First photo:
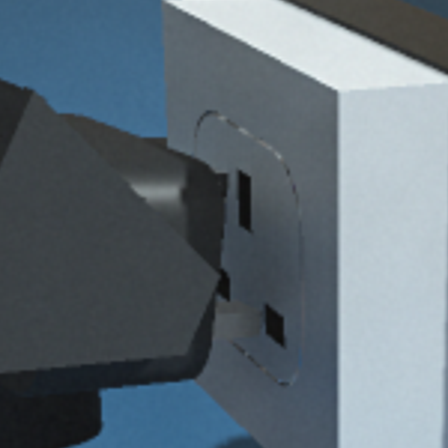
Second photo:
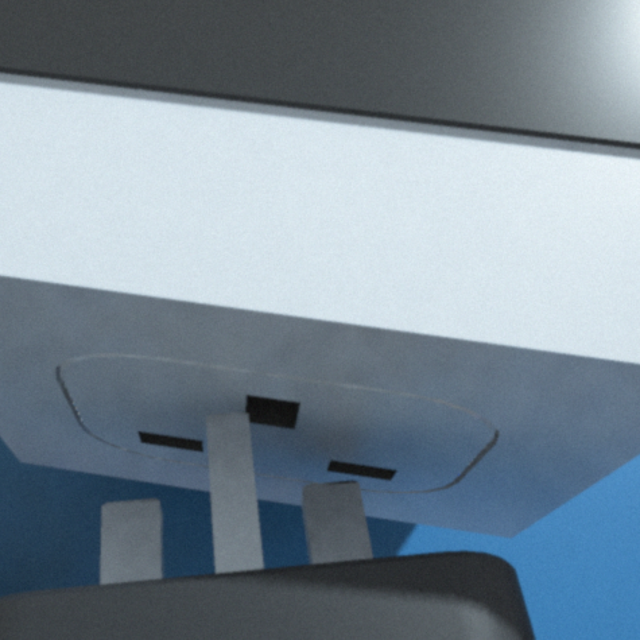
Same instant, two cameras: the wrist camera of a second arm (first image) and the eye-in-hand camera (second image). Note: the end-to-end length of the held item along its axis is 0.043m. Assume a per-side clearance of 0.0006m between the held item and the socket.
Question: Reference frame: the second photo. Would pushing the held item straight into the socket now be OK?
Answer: Not yet. Tilt the held item's back end 12.6 degrees left and 9.9 degrees farther from the camera, pivoting on its tip. Shift the held item 4 mm right. Then push it straight in.
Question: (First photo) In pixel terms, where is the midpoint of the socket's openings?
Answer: [245, 246]
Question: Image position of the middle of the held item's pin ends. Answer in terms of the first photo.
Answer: [216, 241]
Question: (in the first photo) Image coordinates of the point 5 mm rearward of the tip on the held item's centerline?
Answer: [189, 242]
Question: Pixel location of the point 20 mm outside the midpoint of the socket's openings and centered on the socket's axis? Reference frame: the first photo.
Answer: [121, 262]
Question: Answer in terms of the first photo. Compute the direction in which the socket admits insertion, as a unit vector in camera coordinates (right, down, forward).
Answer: [0.83, -0.18, 0.53]
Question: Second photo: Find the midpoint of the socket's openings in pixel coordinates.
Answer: [268, 433]
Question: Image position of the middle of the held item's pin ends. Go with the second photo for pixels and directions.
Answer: [229, 461]
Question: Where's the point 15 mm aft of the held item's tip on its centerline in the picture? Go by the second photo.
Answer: [242, 623]
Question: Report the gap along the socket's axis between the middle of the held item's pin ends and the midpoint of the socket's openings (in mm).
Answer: 3 mm
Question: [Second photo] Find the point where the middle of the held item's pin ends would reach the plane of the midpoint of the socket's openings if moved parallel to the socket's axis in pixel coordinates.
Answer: [234, 427]
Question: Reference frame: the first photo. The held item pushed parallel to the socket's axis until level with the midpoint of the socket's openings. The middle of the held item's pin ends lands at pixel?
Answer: [236, 239]
